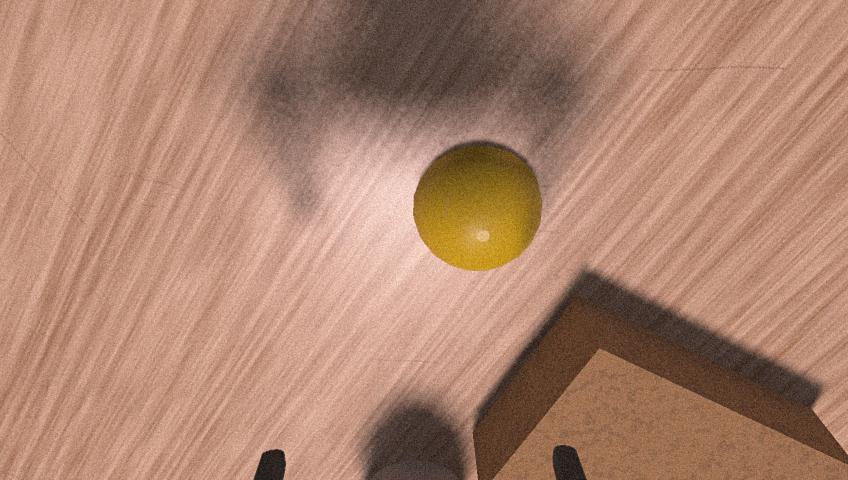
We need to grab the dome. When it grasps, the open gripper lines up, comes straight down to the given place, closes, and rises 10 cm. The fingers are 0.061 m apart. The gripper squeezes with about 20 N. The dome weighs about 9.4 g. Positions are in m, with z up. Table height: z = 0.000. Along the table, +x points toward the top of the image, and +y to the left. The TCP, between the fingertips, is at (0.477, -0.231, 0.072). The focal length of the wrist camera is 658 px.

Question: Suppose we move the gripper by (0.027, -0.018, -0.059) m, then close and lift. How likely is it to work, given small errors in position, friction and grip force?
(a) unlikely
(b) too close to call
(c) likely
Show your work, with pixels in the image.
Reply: Open fingertips: (373, 234) and (584, 232)
Their height above the table: 0.013 m
Way in: clear.
The fingers overlap it by 0.007 m from their tips.
They meet a corner or a slope.
That's too steep for friction to hold.
Answer: a

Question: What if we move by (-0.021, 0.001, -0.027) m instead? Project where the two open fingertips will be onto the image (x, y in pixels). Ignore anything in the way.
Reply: (306, 441) and (525, 438)

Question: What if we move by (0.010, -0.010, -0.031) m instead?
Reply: (341, 341) and (572, 338)

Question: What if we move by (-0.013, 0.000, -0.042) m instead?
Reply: (314, 384) and (522, 381)
